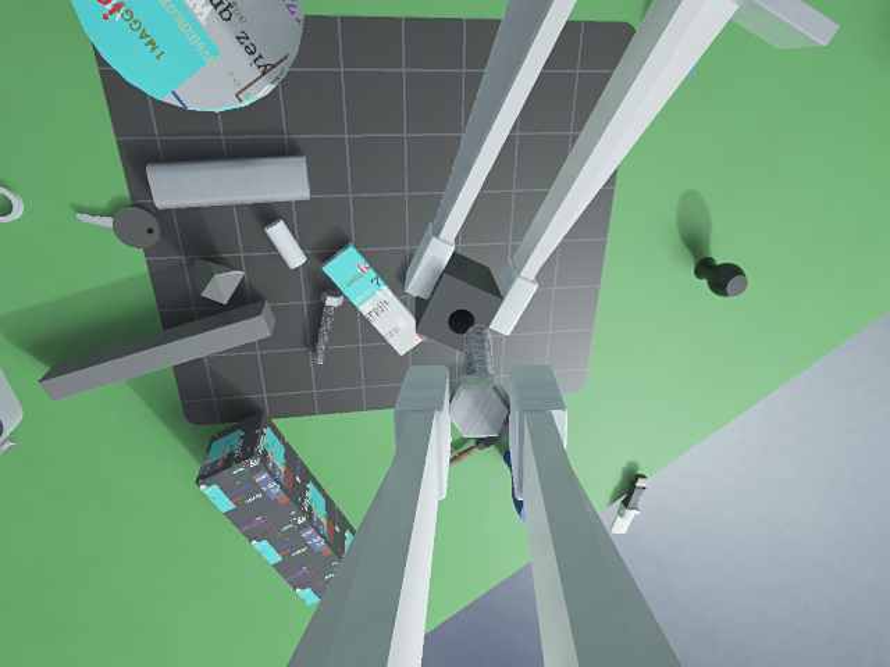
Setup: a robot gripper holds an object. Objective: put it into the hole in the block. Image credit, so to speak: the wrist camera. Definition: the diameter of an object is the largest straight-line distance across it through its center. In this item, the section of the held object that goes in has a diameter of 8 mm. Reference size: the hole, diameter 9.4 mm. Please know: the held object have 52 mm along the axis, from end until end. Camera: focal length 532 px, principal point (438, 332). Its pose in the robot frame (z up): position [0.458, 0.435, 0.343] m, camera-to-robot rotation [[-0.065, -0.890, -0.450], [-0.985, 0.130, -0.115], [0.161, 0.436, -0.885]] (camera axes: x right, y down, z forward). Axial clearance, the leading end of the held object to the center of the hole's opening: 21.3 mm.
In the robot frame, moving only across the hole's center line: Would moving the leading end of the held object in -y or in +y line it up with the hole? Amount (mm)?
4 mm +y
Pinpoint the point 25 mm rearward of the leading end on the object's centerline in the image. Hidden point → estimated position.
(478, 366)
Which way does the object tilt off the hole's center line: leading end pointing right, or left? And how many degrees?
5° right
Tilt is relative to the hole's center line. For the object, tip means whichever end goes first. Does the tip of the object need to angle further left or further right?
Further left
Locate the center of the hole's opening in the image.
(461, 321)
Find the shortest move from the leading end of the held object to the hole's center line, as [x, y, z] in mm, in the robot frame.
[-3.2, 3.8, -0.2]
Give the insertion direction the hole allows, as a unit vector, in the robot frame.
[-0.07, -0.12, -0.99]
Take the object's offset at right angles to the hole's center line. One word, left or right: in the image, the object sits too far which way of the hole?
right
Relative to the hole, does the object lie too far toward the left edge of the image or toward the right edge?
It lies too far toward the right edge.
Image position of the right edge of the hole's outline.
(474, 318)
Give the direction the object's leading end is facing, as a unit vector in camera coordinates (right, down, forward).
[0.07, -0.30, 0.95]
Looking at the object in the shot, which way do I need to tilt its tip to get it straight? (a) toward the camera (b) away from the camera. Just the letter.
a
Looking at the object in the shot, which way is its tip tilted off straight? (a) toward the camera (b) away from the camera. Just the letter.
b
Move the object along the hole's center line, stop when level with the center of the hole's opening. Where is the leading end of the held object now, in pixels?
(471, 312)
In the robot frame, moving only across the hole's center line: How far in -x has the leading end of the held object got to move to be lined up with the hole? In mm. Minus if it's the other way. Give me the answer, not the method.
3
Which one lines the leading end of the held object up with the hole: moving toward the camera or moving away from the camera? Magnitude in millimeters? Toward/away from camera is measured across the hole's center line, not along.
3 mm away
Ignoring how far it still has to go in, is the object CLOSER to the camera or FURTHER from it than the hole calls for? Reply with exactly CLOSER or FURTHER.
CLOSER
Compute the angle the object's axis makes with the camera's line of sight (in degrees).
18
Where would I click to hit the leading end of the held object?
(478, 336)
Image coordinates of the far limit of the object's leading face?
(480, 348)
